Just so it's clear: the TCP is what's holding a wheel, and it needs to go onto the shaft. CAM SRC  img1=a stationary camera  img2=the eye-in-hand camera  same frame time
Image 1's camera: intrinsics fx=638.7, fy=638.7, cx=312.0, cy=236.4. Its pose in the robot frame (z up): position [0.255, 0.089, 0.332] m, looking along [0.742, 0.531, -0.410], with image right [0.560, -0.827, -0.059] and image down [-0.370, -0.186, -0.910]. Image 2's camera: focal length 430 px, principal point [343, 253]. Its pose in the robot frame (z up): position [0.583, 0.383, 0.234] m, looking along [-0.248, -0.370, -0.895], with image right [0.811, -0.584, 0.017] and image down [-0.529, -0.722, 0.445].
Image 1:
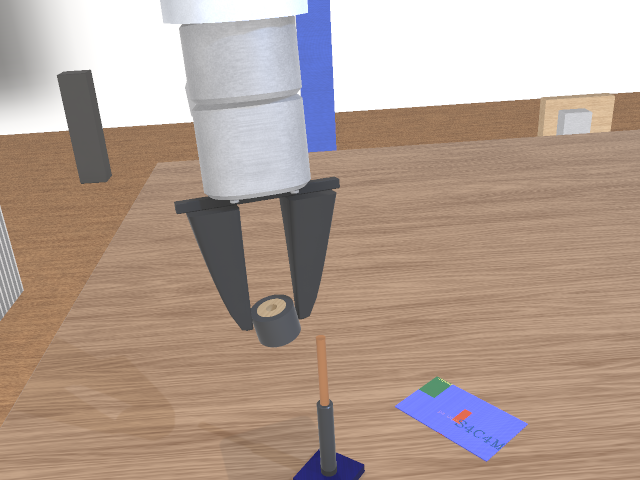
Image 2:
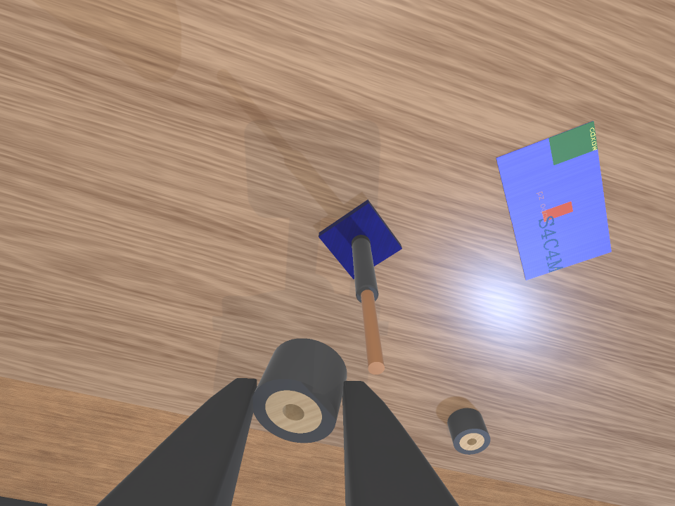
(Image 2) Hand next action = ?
Tilt the wheel's back end 11° right, pivoting on its leading end. Shift the wheel 24.1 mm right and 6.4 mm to the far side. Then slide it straight on.
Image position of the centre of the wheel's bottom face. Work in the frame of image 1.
[280, 333]
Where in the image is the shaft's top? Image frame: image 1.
[320, 337]
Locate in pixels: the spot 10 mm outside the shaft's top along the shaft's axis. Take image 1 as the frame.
[319, 323]
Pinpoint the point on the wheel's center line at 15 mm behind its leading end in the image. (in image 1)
[273, 314]
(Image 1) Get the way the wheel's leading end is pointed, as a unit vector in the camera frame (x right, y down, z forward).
[0.23, 0.85, 0.47]
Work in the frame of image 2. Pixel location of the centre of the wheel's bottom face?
[309, 367]
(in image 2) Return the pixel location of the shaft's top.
[376, 368]
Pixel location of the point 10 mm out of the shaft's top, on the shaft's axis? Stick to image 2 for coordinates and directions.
[378, 387]
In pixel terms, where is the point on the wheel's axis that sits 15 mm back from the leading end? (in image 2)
[297, 399]
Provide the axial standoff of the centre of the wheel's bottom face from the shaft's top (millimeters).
6.1
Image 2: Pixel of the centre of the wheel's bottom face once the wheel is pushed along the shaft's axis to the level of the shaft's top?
[310, 356]
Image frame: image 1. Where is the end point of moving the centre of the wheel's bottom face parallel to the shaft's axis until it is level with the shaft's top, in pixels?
[280, 342]
